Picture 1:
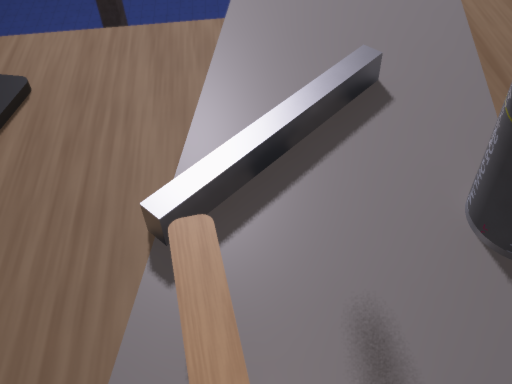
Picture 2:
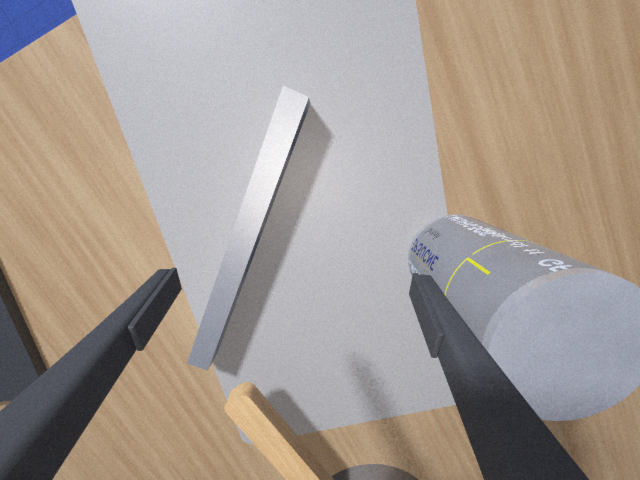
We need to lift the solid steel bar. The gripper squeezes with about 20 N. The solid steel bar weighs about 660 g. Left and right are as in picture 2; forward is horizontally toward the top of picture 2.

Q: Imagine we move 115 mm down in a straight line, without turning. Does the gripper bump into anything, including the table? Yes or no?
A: Yes
